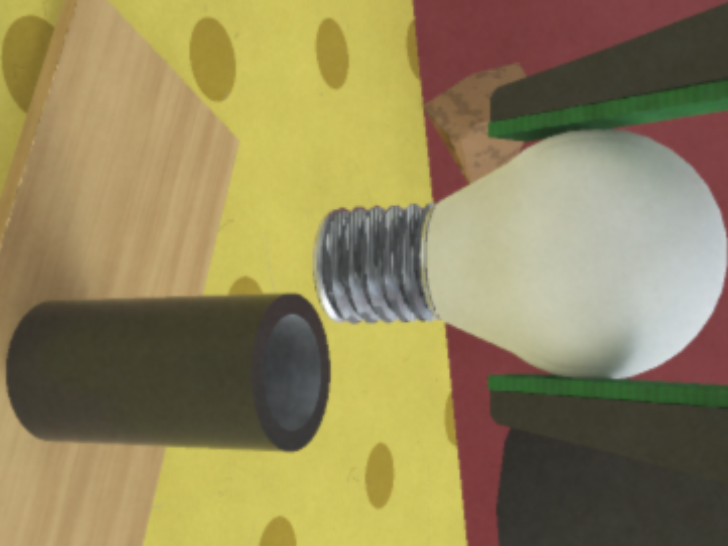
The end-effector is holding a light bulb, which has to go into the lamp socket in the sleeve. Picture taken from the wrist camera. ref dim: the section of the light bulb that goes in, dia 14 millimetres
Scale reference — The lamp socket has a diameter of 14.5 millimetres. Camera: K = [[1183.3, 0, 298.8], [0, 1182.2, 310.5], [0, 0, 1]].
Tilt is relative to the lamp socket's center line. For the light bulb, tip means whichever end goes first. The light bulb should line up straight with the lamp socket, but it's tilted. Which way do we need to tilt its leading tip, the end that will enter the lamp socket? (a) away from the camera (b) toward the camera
a

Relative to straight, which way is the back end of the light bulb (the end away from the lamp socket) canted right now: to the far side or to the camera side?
Far side

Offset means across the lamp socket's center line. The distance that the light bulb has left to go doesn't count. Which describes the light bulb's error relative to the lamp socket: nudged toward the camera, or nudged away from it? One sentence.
It's nudged toward the camera.

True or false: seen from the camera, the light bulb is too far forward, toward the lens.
True

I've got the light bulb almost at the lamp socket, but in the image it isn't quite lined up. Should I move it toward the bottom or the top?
bottom
